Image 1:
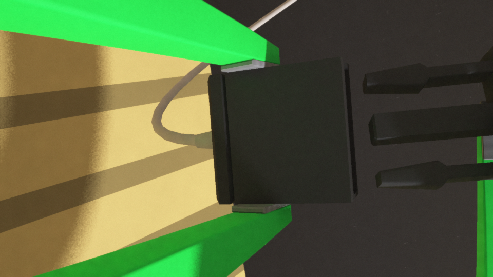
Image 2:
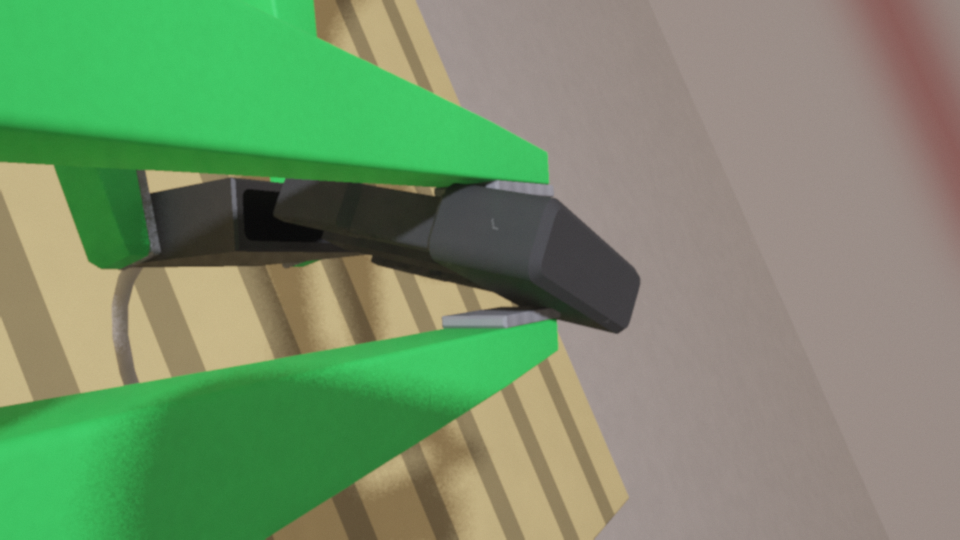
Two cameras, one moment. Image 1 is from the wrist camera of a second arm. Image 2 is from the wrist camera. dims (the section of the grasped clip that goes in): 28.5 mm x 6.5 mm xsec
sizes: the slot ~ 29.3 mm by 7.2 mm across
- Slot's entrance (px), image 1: (350, 129)
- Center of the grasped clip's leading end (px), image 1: (371, 130)
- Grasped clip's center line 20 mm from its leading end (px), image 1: (463, 121)
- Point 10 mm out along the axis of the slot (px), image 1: (397, 125)
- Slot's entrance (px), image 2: (318, 218)
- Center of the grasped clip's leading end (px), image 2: (338, 222)
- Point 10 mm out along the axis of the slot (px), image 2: (369, 211)
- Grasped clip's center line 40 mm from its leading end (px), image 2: (582, 272)
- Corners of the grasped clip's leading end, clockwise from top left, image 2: (287, 170), (392, 228), (380, 266), (272, 215)
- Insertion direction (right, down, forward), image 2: [-0.84, 0.06, 0.54]
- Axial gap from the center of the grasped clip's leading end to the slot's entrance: 4.4 mm
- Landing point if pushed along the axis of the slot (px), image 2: (316, 225)
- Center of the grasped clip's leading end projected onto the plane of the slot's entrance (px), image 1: (351, 131)
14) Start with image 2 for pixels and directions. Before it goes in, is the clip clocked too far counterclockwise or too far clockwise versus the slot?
clockwise
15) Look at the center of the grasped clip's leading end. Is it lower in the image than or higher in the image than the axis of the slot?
Lower
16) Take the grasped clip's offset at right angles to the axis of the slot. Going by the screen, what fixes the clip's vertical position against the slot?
Bring it higher
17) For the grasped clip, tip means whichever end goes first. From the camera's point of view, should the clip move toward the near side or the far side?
Toward the far side.
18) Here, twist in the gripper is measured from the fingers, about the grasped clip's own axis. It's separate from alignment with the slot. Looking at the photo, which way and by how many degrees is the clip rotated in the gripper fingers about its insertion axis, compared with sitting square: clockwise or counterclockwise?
clockwise, 18.2°
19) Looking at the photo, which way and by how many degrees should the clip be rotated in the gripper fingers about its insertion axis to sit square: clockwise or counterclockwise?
counterclockwise, 18.2°
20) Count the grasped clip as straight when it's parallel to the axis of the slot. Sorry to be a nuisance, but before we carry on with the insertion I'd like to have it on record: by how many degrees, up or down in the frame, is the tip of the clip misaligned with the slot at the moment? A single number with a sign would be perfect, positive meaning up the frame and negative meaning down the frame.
+14.5°
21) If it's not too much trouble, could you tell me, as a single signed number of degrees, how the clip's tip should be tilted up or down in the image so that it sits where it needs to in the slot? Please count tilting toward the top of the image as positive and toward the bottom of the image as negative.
-14.5°
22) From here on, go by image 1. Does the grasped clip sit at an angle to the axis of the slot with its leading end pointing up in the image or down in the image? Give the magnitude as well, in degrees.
Down, 1.0°
